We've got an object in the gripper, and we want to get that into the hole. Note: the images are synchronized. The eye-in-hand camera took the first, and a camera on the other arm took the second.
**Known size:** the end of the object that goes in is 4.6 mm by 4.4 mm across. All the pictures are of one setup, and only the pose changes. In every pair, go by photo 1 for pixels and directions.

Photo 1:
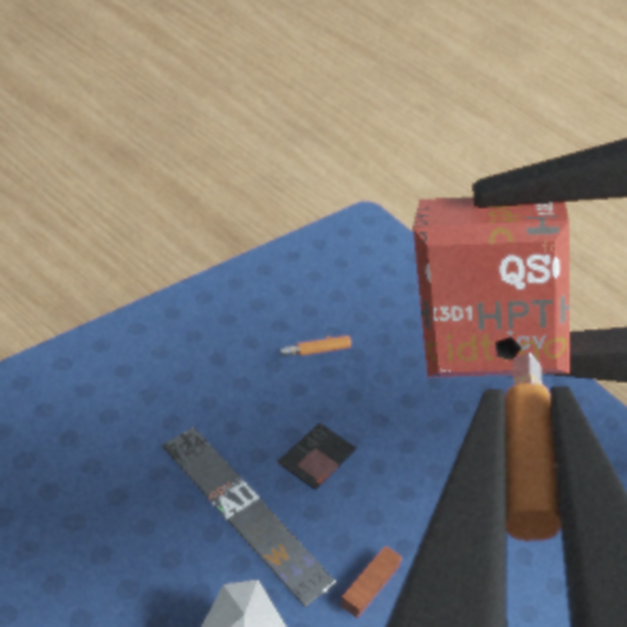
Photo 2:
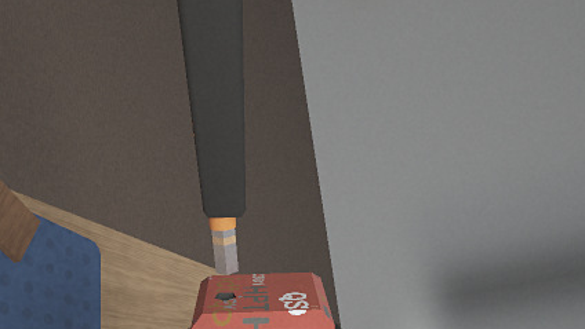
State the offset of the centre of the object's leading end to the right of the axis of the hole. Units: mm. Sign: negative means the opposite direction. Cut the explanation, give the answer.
2.9
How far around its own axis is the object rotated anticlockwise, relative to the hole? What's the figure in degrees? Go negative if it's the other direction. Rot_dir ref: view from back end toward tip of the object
1
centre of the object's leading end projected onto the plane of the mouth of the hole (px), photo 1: [524, 343]

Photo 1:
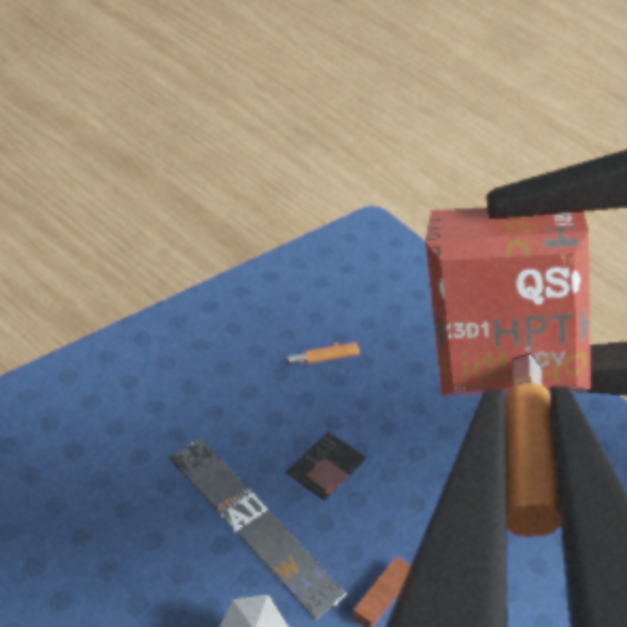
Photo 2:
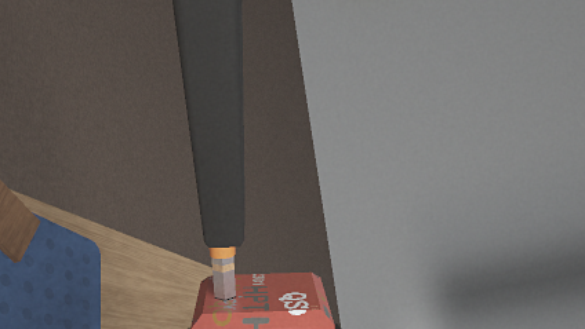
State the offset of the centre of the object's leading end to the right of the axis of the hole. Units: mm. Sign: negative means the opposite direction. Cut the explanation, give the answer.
0.0
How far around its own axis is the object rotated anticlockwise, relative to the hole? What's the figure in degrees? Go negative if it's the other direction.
0
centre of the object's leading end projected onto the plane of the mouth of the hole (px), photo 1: [525, 365]

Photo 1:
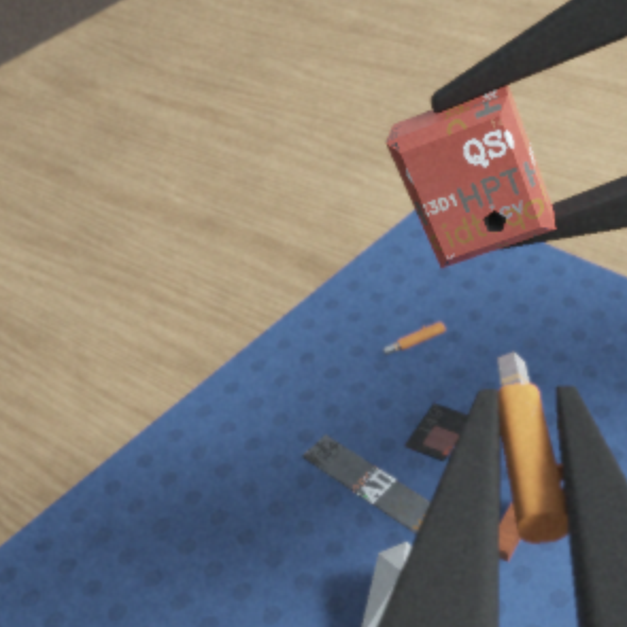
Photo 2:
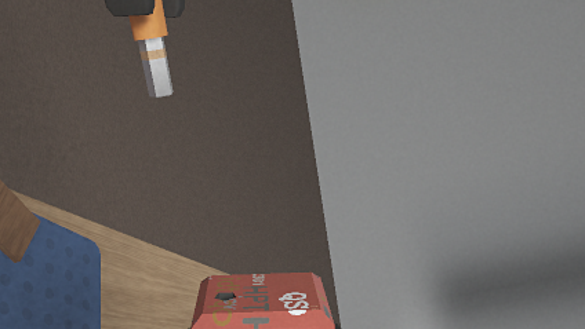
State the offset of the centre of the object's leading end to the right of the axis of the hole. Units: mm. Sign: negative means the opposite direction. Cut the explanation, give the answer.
2.7
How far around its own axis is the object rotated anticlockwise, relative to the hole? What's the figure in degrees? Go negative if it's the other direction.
-17
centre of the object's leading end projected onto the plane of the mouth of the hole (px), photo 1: [508, 262]

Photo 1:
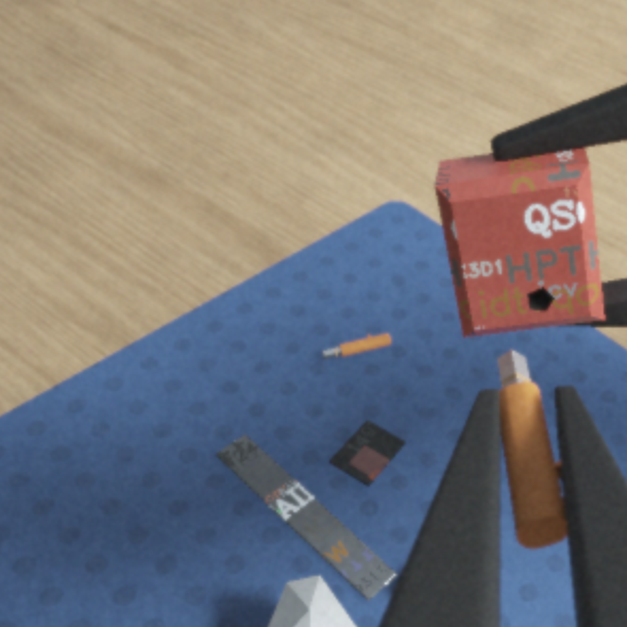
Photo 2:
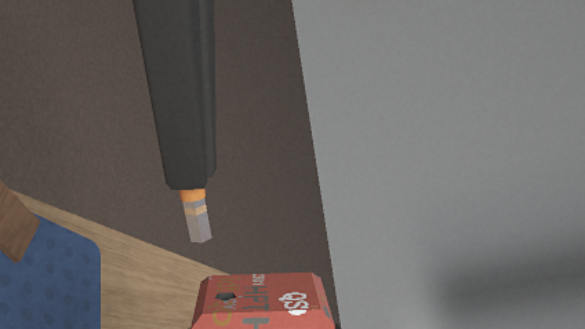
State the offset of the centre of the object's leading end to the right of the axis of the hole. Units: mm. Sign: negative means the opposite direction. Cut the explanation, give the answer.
-5.4
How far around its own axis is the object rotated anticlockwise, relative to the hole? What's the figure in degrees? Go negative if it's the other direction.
10
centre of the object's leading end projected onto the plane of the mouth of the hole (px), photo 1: [510, 328]

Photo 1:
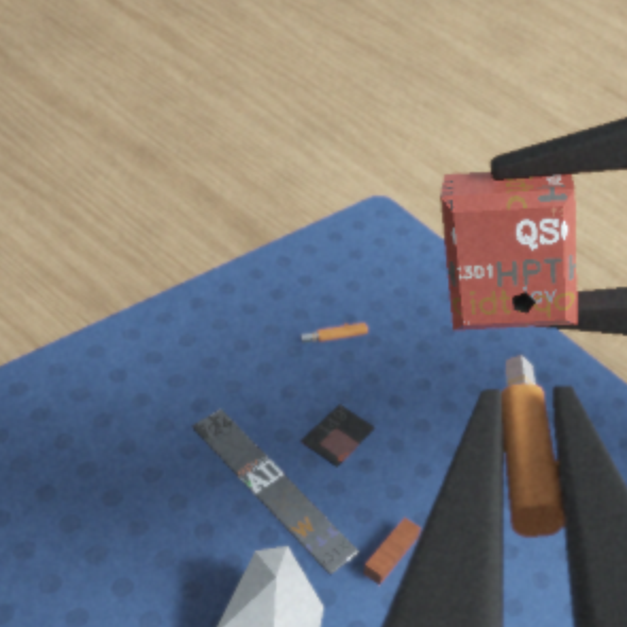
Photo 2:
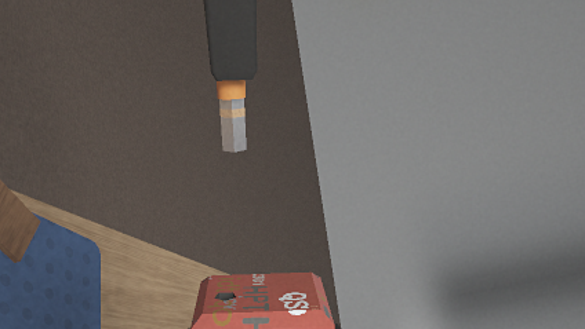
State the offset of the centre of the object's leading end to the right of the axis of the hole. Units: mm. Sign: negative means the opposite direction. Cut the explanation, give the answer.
-1.5
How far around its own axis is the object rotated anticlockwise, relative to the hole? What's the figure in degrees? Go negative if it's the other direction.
0
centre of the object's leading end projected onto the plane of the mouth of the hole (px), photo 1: [514, 287]
